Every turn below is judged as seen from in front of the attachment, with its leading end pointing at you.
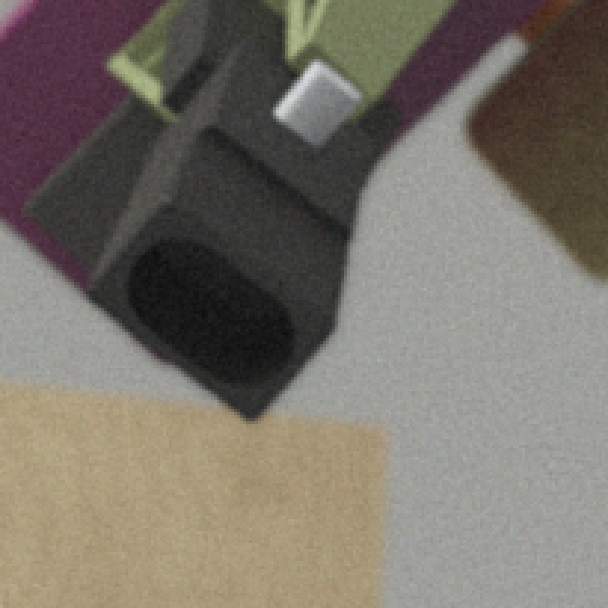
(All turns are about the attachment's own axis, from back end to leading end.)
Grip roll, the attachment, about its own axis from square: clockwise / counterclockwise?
Counterclockwise
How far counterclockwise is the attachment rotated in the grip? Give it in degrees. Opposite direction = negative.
5
